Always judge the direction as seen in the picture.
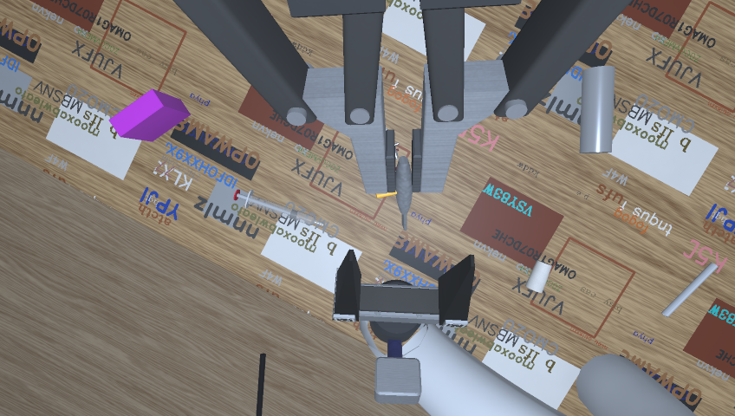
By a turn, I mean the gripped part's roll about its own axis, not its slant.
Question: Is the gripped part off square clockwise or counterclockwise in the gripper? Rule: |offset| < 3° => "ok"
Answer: Counterclockwise
